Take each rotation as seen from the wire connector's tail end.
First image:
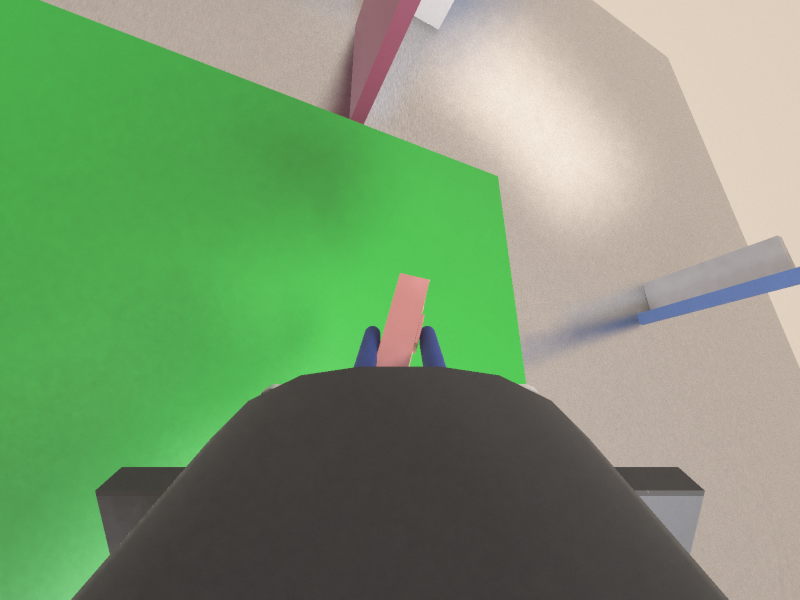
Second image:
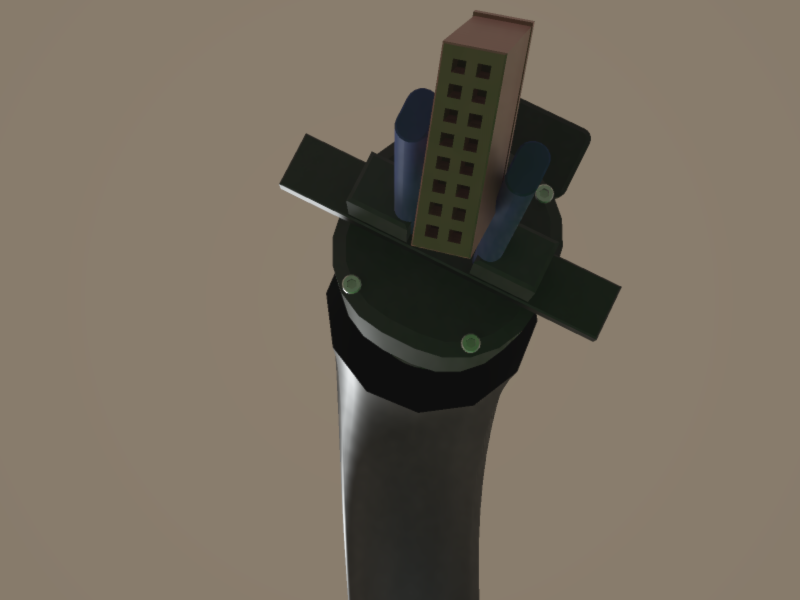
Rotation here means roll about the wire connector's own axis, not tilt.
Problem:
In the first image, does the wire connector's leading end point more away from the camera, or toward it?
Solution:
away
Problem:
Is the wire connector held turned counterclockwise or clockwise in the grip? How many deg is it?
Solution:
14.3 degrees clockwise
